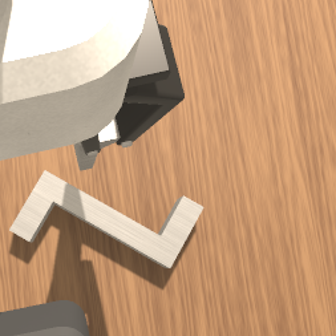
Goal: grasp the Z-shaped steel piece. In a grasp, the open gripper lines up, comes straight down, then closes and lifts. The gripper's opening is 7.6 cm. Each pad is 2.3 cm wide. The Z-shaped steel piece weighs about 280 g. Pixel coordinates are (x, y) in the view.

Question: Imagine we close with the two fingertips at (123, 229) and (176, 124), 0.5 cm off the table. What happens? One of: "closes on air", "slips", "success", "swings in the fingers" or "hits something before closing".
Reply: hits something before closing
